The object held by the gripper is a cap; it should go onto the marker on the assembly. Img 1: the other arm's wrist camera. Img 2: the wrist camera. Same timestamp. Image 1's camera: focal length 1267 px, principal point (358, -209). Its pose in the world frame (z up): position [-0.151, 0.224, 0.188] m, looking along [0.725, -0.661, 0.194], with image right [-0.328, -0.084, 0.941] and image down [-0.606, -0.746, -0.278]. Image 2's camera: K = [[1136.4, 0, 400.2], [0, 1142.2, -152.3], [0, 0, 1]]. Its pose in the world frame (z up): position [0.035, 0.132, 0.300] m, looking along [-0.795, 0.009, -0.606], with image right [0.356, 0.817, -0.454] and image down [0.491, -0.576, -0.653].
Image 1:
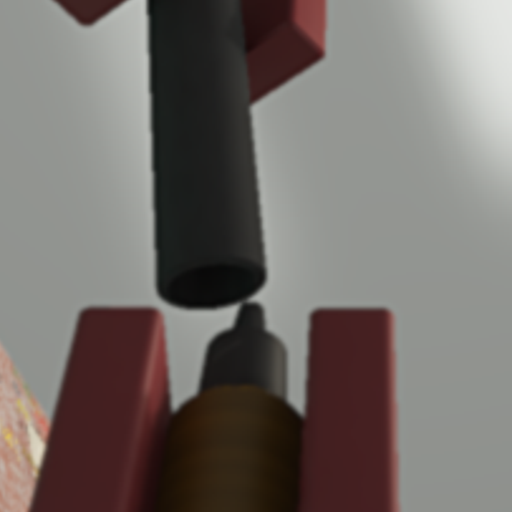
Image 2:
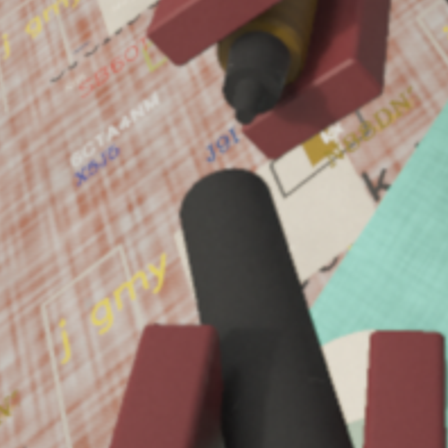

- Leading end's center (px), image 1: (212, 285)
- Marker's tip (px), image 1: (251, 310)
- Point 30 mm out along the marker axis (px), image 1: (270, 124)
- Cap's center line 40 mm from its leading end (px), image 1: (193, 8)
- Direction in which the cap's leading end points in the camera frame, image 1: [0.15, 0.68, -0.72]
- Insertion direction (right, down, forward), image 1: [-0.01, 0.43, -0.90]
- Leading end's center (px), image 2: (226, 206)
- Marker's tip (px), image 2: (244, 117)
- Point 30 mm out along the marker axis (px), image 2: (202, 278)
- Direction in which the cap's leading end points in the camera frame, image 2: [-0.30, -0.33, 0.90]
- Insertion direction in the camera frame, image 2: [0.04, -0.41, 0.91]
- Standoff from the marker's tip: 9.1 mm
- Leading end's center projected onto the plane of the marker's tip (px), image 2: (237, 162)
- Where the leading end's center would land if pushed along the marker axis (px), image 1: (203, 350)

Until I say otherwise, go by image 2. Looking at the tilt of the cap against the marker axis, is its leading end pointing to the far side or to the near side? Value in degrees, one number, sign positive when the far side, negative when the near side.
9

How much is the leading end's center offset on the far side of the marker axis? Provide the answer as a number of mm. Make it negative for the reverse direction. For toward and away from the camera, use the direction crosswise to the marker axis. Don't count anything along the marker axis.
8.2

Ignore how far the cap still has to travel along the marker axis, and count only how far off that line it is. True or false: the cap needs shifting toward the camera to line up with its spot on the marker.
True

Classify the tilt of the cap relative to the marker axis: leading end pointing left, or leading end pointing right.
Left

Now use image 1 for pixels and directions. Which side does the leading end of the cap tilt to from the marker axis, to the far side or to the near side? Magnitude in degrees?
Far side, 17 degrees

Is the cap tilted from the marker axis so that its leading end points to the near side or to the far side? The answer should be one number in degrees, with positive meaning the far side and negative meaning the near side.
17

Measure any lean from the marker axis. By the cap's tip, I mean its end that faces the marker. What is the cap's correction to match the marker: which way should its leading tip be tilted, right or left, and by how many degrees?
Left, 11 degrees
